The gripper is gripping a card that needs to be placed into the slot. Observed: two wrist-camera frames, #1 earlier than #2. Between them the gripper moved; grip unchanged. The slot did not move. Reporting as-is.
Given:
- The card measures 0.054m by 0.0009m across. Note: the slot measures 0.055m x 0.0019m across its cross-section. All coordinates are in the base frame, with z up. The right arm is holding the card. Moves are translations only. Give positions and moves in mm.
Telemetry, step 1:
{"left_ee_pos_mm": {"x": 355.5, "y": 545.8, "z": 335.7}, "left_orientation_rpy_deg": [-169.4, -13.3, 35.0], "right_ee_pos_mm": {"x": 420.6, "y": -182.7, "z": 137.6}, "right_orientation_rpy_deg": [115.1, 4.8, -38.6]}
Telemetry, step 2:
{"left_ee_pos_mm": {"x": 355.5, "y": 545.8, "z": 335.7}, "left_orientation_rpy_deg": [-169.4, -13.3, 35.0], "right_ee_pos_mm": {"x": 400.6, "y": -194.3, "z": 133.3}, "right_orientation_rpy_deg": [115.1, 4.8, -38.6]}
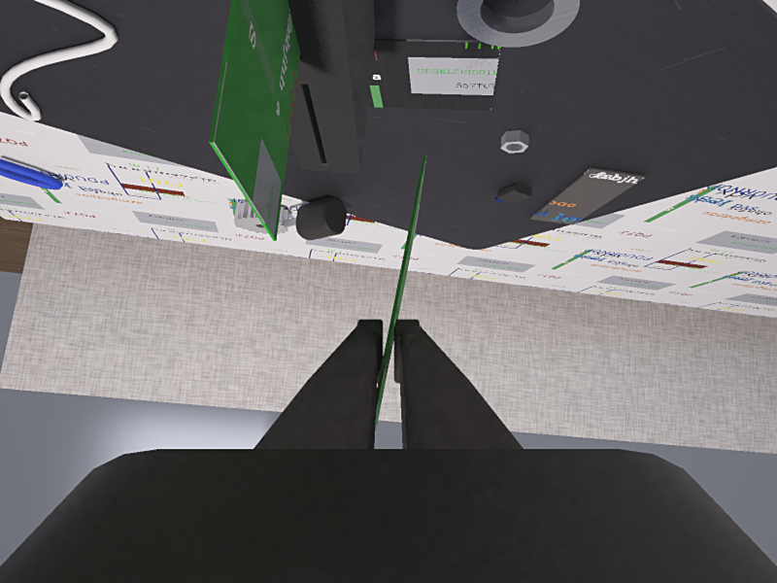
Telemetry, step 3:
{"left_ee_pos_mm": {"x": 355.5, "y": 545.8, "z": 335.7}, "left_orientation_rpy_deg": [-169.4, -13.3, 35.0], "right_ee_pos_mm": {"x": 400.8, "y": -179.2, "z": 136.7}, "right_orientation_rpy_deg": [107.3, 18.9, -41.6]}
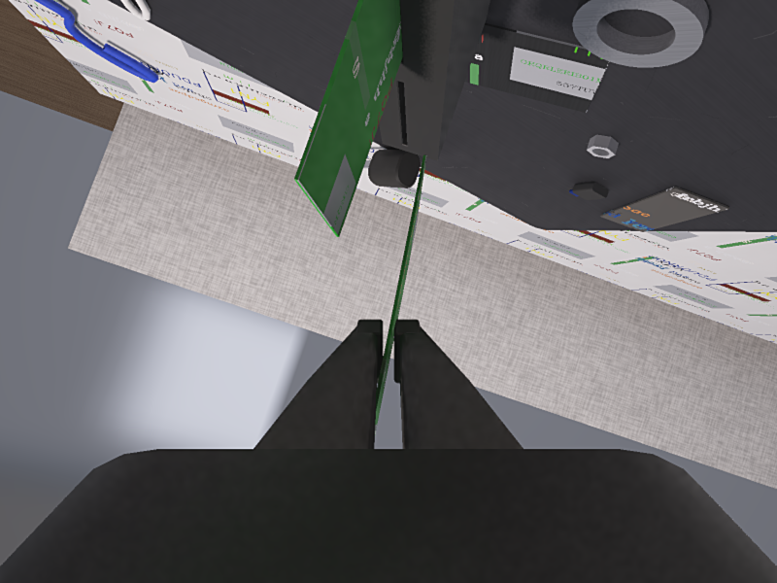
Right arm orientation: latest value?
[107.3, 18.9, -41.6]
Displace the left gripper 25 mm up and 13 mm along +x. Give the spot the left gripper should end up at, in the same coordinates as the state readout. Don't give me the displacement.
{"x": 368.5, "y": 545.8, "z": 360.7}
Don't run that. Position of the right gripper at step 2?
{"x": 400.6, "y": -194.3, "z": 133.3}
